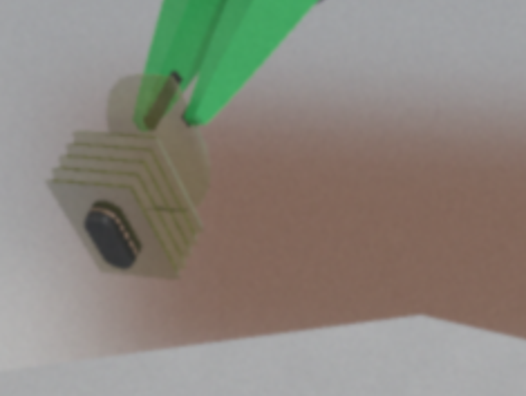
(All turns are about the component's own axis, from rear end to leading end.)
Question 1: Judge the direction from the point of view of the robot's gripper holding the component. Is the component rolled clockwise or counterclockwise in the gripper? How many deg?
16.7° counterclockwise
